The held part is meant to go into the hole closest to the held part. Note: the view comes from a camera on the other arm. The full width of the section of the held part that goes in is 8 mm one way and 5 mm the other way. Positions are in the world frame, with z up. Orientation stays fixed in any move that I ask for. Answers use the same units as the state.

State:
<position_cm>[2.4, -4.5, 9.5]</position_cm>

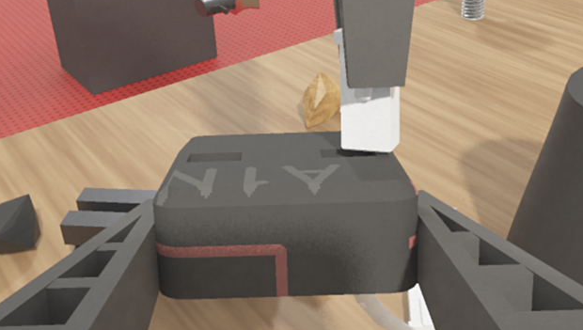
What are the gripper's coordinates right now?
[2.4, -4.5, 9.5]
